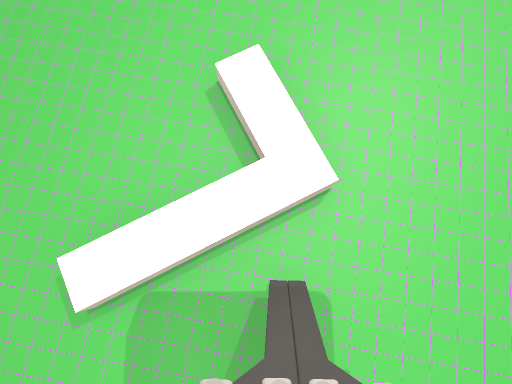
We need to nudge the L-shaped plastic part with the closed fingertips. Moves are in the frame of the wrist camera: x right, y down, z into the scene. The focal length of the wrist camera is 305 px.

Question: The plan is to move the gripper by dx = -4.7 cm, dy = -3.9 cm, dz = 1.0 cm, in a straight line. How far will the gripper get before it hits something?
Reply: About 2.4 cm

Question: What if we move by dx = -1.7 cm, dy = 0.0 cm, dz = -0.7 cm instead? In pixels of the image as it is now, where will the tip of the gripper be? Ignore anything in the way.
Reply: (240, 299)

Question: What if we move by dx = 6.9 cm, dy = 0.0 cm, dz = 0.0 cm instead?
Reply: (473, 292)
